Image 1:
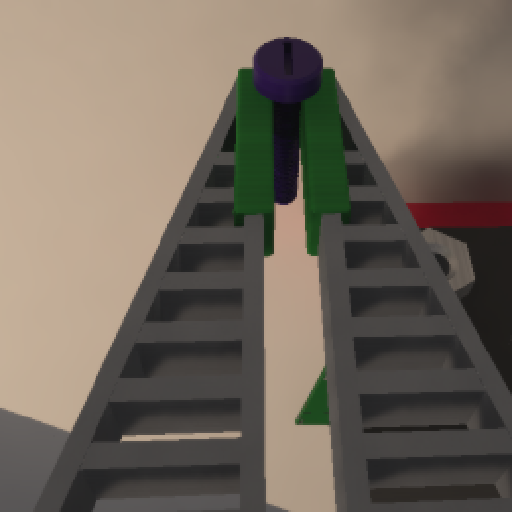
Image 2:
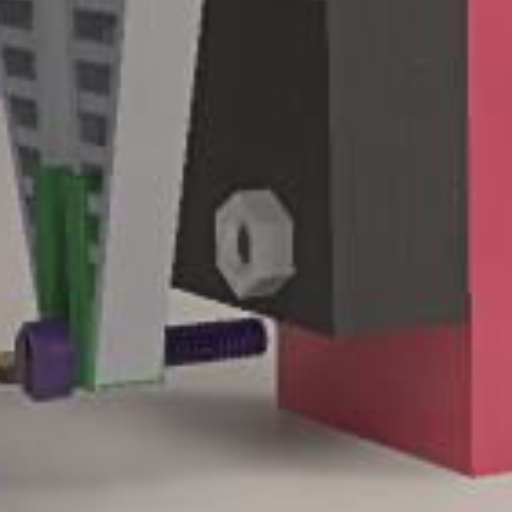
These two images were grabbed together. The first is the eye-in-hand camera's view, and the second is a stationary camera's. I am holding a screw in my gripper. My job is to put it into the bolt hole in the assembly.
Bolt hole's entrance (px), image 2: (237, 245)
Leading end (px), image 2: (259, 336)
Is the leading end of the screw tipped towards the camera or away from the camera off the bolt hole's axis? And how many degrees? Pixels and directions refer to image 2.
0°
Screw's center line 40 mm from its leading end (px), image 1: (287, 83)
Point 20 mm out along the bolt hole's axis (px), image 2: (149, 253)
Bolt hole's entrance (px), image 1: (436, 261)
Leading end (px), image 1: (282, 193)
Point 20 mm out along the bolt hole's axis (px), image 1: (450, 219)
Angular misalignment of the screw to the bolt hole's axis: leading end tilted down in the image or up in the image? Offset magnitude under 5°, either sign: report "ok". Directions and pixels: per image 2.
ok
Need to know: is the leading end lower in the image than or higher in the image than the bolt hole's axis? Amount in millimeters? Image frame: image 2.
Lower, 18.5 mm
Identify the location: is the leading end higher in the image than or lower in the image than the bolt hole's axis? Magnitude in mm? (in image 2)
Lower, 18.5 mm
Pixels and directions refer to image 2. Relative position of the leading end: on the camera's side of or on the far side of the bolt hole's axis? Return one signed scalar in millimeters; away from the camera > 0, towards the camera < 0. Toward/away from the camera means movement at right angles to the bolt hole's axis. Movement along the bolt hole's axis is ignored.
-39.6
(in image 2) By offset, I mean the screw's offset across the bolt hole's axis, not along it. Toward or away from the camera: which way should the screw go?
Away from the camera
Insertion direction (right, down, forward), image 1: [-0.04, 0.71, 0.70]
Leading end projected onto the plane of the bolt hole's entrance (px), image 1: (281, 230)
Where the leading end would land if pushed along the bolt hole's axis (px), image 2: (337, 327)
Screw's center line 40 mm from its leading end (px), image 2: (67, 358)
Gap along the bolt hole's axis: 17.2 mm
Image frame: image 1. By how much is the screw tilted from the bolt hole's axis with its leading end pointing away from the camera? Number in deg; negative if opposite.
0
